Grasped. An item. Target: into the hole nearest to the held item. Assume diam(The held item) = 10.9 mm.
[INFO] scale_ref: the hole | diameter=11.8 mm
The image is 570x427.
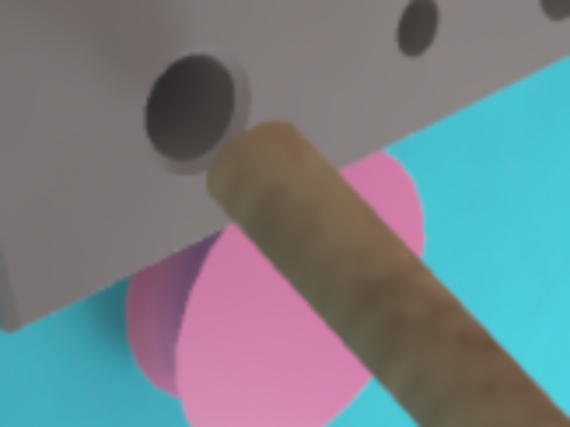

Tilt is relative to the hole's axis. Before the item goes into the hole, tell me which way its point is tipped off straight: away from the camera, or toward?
Toward
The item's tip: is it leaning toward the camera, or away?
toward
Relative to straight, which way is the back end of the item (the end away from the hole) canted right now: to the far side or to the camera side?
Far side
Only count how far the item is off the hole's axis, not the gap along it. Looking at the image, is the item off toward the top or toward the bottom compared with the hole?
It's off toward the bottom of the image.
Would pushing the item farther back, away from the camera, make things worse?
No
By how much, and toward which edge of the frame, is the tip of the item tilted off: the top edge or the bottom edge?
20° toward the top edge
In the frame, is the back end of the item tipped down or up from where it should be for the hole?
down
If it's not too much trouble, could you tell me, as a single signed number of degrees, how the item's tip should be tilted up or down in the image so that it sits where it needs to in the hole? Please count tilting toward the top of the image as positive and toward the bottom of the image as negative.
-20°
